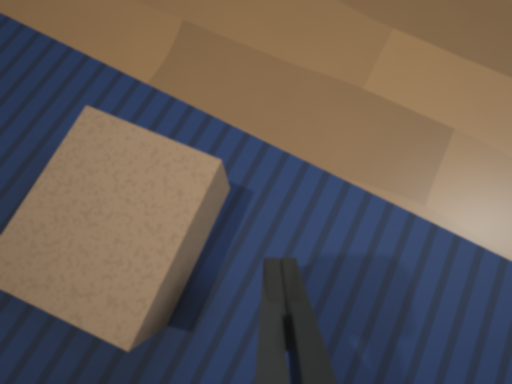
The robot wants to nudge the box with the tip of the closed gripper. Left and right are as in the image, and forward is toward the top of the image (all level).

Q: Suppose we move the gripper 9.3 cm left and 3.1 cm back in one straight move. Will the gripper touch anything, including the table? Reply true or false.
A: true

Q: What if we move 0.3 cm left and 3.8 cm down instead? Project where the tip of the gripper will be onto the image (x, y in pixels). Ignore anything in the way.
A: (266, 273)

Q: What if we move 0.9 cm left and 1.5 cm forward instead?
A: (255, 237)

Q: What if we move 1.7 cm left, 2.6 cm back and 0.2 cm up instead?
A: (233, 350)

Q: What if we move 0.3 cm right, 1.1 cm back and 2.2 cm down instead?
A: (281, 299)

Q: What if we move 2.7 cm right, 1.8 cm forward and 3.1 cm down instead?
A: (325, 238)
